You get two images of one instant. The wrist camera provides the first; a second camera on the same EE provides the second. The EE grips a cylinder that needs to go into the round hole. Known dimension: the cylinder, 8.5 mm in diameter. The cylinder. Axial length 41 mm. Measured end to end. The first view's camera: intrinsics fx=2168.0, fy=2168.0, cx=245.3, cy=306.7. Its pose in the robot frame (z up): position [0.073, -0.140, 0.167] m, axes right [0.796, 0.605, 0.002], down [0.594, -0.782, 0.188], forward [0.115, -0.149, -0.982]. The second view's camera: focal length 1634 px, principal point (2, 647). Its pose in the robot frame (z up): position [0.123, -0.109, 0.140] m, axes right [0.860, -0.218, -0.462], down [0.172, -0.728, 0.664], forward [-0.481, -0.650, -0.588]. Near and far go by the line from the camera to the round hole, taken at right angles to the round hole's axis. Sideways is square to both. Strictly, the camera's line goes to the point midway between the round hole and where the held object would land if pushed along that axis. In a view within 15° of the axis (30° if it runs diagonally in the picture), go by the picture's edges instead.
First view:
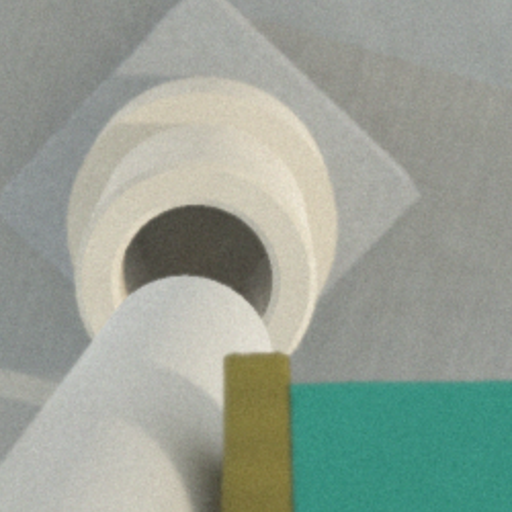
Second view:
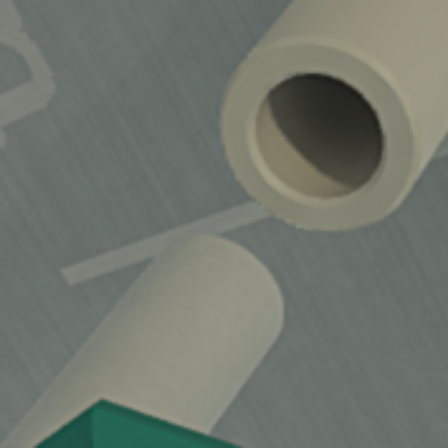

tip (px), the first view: (186, 361)
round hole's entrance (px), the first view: (195, 282)
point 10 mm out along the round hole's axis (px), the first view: (191, 315)
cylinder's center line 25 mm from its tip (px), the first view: (114, 501)
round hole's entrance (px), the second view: (315, 140)
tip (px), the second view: (217, 296)
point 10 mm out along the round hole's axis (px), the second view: (258, 219)
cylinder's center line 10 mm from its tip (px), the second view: (138, 399)
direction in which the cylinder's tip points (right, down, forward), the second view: [0.51, -0.68, 0.52]
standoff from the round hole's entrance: 17.8 mm
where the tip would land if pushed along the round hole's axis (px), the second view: (322, 150)
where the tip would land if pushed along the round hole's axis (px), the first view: (193, 295)
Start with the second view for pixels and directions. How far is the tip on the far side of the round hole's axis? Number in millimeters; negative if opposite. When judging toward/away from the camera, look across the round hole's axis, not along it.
+0.3
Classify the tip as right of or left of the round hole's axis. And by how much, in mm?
right, 0.7 mm
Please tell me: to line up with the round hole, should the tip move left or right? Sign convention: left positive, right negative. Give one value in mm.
+0.7
